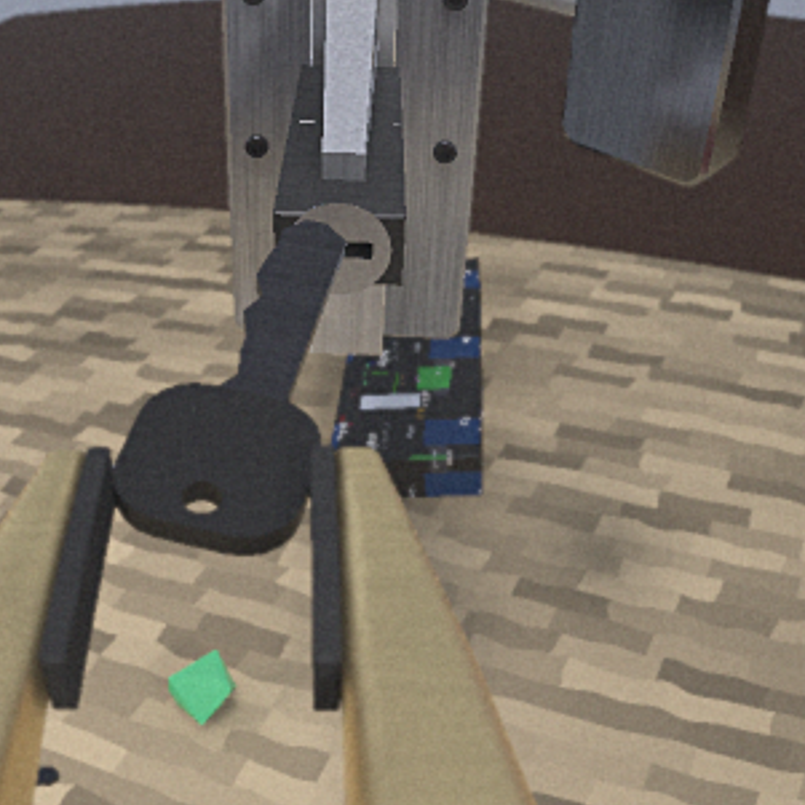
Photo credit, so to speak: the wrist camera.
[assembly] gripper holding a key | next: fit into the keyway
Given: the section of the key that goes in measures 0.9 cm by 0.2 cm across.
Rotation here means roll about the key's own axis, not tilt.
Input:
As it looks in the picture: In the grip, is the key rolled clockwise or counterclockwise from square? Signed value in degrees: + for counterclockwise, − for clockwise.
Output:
-5

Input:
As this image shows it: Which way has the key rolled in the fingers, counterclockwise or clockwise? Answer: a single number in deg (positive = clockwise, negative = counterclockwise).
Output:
5

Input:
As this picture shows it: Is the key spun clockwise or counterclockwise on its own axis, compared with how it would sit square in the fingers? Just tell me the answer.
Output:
clockwise
